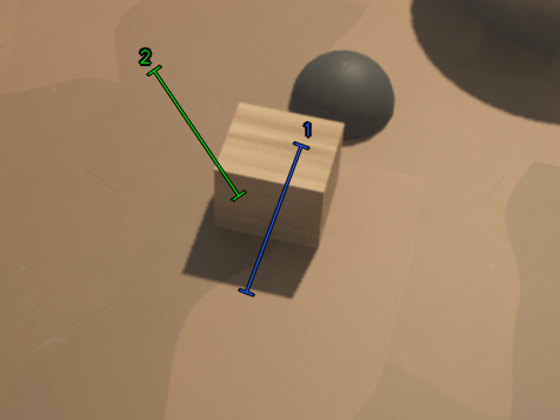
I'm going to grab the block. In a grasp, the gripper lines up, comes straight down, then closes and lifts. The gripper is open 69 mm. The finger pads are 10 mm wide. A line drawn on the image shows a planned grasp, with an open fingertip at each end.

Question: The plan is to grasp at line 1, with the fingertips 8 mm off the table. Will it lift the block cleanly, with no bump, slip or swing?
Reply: Yes
